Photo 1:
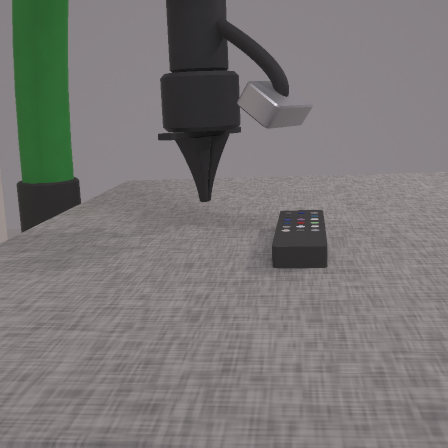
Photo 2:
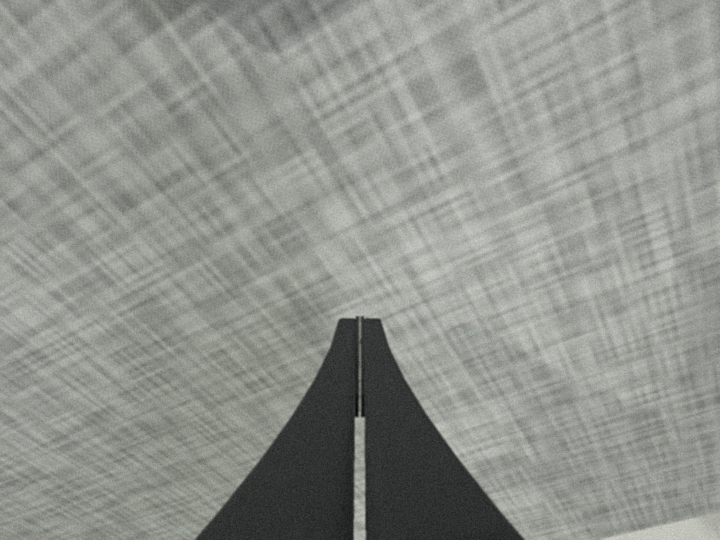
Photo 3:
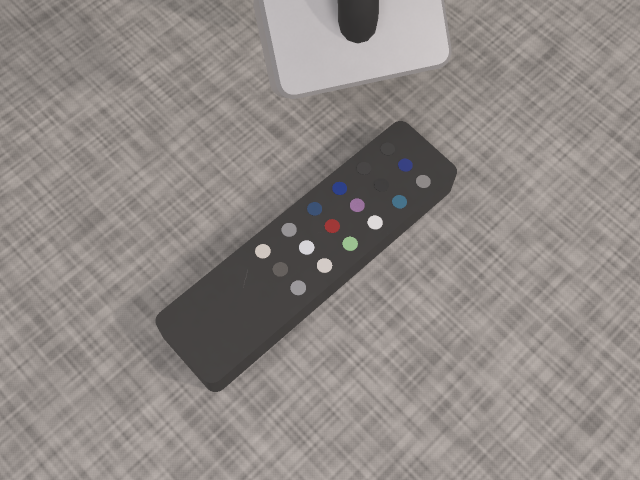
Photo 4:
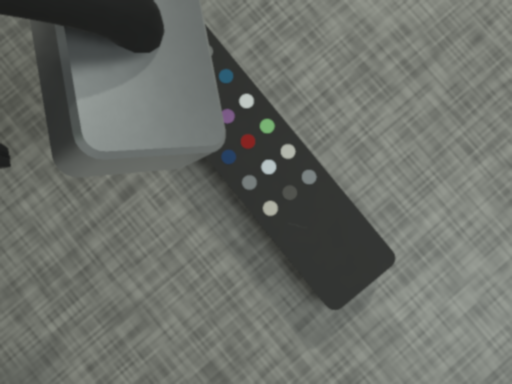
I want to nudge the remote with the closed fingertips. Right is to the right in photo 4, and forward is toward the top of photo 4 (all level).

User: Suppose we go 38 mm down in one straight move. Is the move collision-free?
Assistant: No.
